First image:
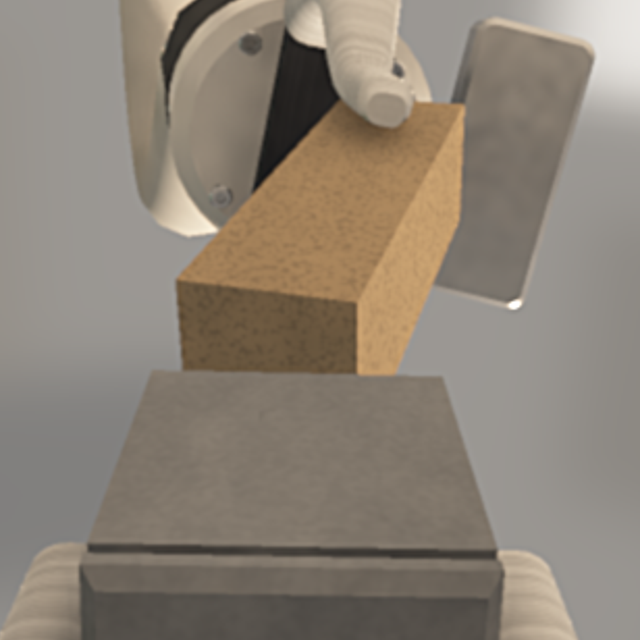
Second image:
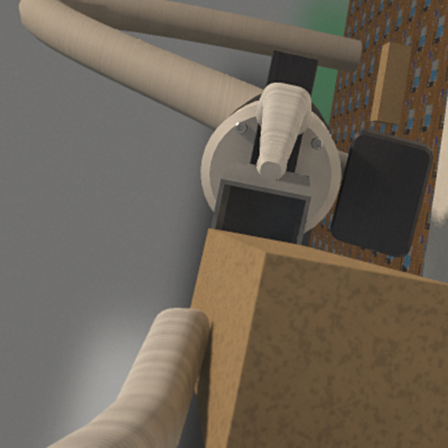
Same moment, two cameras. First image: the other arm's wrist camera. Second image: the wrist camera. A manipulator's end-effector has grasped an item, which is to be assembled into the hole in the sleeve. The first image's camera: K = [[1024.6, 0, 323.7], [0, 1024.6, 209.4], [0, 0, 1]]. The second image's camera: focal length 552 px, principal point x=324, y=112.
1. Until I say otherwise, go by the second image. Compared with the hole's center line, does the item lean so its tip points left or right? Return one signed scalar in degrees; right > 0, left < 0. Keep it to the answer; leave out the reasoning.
-9

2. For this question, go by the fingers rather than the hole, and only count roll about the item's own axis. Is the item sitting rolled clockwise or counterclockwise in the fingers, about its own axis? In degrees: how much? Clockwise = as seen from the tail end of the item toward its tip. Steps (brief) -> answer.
Across its tip, its midline runs from x=235, y=337 to x=256, y=236
Square in the fingers, that would run from x=243, y=337 to x=248, y=236
So it's rolled about 9° clockwise
Answer: Clockwise, 9°

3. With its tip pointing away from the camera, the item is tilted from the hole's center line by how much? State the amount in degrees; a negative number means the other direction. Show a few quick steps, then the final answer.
Tip at x=245, y=286
50 mm back along its center line: x=296, y=333
If it were straight, that would be at x=211, y=435
The difference has a component of 104.4 px closer to the camera
At about 7.17 px/mm, that's 104.4 / 7.17 = 14.6 mm
Its tail end leans asin(14.6 / 50) = 17° that way, so its tip points farther from the camera
Answer: 17

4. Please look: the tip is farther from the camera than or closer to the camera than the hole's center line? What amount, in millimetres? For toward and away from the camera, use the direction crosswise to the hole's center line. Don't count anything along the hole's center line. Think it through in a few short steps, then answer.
The second image: tip at x=245, y=286, hole at x=257, y=232
The first image: tip at x=267, y=373, hole at x=294, y=504
Let g be the gap along the axis, d the offset away from the second image's camera, and s the offset to the right in the second image
s ≈ 0.4 mm
In the second image it looks 11.9 mm out along the axis: 0.3 g + 0.95 d = 11.9
In the first image it looks 14.6 mm out along the axis: 0.5 g - 0.02 d + 0.87 s = 14.6
Solving: g = 28.6 mm, d = 3.5 mm
Answer: Farther, 3.5 mm

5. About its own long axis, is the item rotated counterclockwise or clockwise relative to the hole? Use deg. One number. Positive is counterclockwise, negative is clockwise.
-1

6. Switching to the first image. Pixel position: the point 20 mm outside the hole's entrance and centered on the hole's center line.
x=296, y=408

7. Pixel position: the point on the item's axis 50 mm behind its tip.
x=370, y=209

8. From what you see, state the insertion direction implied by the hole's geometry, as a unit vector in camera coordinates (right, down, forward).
[0.02, 0.24, -0.97]

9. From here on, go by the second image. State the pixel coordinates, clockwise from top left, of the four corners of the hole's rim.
x=224, y=183, x=306, y=200, x=289, y=279, x=207, y=263

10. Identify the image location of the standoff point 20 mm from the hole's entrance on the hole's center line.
x=251, y=257

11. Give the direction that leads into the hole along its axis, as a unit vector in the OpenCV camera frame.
[-0.05, -0.08, 1.00]

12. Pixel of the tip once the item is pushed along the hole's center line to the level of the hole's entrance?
x=255, y=244

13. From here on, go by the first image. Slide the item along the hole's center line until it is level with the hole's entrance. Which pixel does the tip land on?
x=255, y=500
